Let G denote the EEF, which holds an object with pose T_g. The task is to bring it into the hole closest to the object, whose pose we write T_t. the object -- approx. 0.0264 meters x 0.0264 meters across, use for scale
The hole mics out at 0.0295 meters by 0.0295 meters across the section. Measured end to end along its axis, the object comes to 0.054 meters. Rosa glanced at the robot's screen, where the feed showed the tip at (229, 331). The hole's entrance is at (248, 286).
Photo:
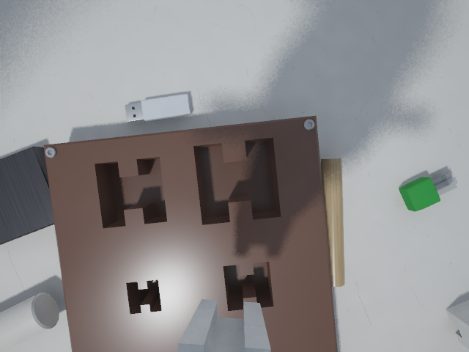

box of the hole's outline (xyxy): [223, 262, 273, 310]
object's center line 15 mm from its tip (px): (227, 344)
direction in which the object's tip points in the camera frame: [0.03, 0.14, 0.99]
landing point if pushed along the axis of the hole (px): (230, 280)
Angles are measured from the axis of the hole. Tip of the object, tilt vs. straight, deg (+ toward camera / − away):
-11°
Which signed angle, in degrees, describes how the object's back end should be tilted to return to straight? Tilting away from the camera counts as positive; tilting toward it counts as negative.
+11°
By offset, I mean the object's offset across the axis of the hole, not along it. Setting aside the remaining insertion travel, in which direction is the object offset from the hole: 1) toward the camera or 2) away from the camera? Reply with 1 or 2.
1
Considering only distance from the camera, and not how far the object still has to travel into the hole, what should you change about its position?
Move it farther from the camera
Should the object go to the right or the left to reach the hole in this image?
The right
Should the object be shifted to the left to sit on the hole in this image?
No
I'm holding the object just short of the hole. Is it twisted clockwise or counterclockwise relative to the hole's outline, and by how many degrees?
Clockwise, 9 degrees.
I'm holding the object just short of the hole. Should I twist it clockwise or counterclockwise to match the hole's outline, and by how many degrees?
Counterclockwise, 9 degrees.
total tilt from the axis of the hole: 11°
